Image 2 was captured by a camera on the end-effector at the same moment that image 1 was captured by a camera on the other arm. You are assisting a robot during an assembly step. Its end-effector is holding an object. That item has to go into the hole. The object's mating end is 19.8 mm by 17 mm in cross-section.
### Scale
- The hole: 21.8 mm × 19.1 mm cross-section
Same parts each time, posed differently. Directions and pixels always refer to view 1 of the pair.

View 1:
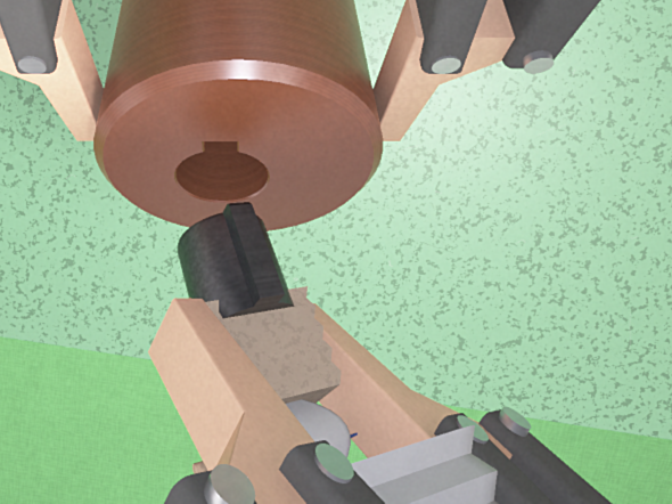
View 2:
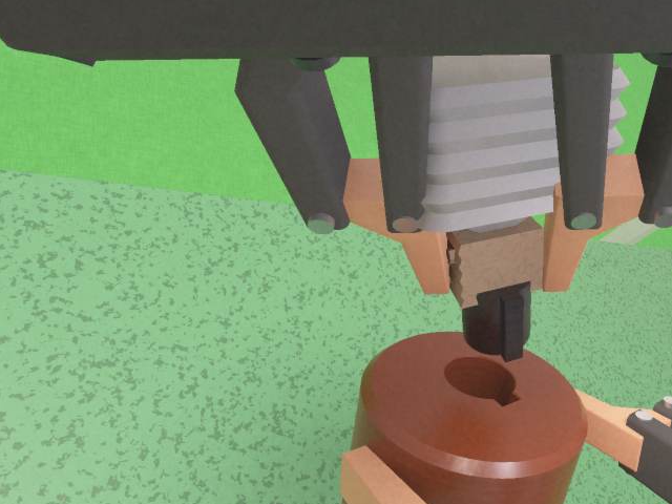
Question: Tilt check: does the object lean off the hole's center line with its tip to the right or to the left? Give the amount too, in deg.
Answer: left, 17°

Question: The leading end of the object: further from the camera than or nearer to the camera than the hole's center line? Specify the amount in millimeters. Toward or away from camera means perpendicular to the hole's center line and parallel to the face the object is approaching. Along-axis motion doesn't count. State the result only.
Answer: nearer, 2.0 mm

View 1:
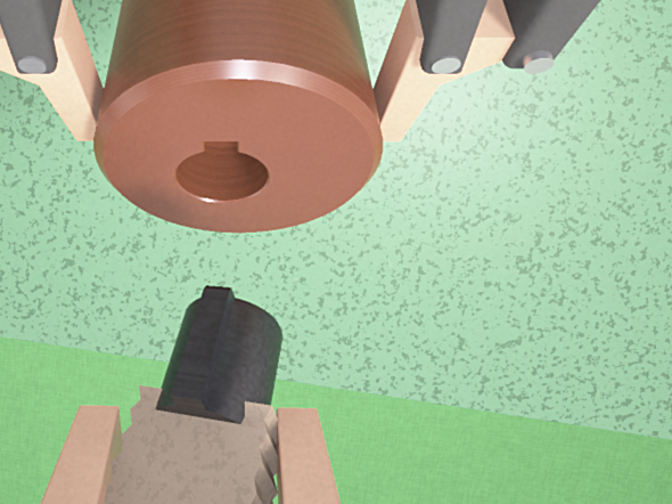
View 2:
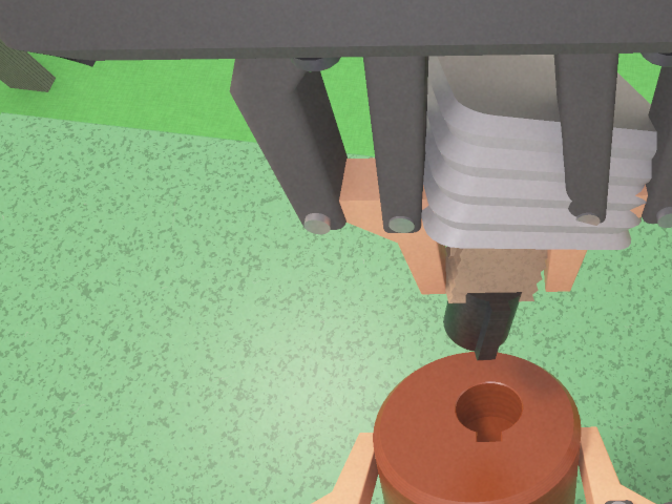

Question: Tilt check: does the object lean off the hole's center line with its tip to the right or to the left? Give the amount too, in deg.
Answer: right, 13°

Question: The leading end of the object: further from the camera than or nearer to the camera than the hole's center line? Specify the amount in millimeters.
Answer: nearer, 1.6 mm

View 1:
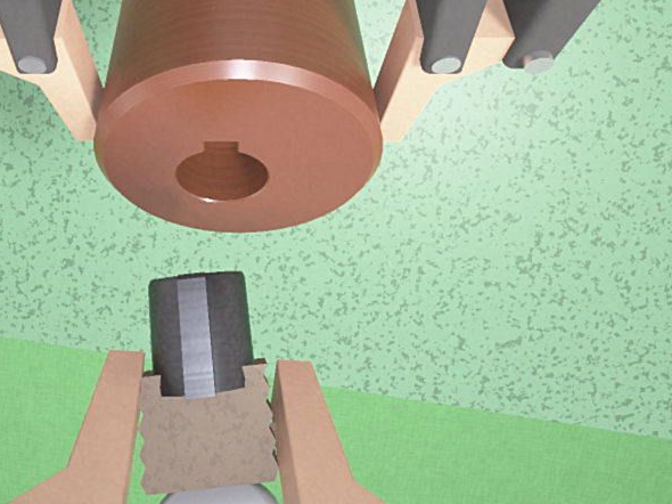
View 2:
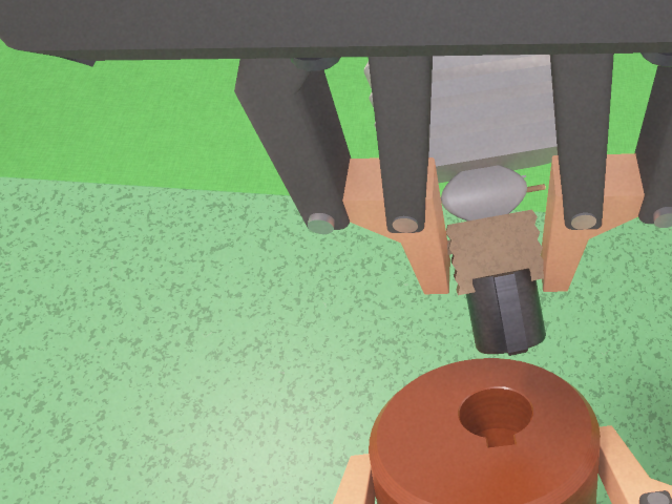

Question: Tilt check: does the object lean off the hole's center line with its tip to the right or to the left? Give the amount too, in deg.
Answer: left, 7°

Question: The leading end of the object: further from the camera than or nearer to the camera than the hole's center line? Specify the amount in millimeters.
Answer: nearer, 3.3 mm

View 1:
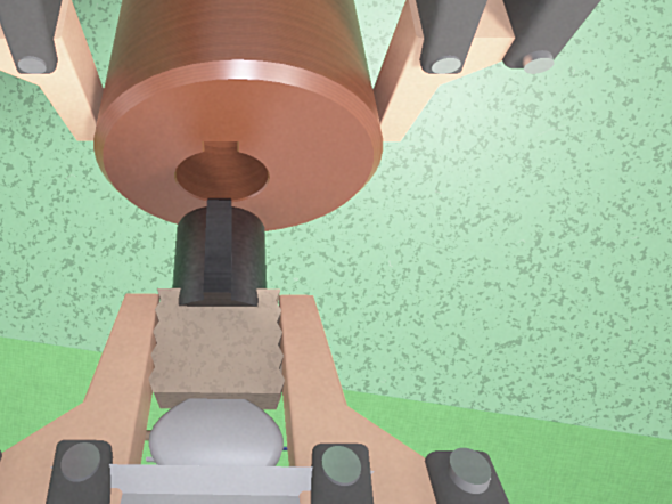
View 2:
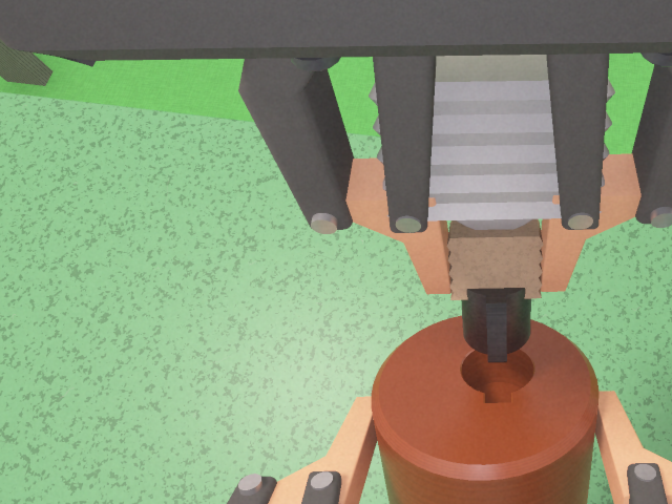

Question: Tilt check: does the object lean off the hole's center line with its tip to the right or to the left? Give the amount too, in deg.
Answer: 0°

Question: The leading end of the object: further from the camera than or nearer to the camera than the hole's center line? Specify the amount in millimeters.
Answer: 0.0 mm

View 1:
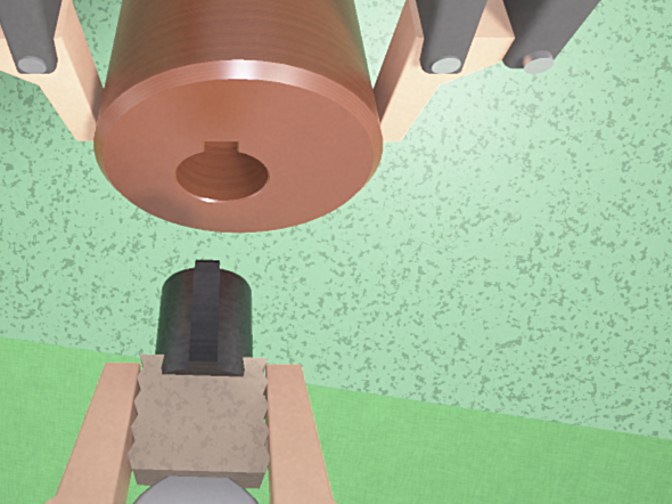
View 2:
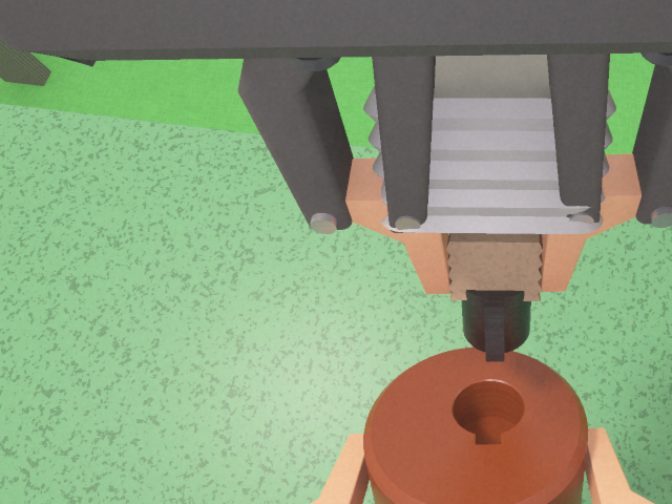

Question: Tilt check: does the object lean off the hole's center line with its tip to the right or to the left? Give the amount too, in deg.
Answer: 0°

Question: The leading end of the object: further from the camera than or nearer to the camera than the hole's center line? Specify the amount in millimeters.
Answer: further, 5.3 mm
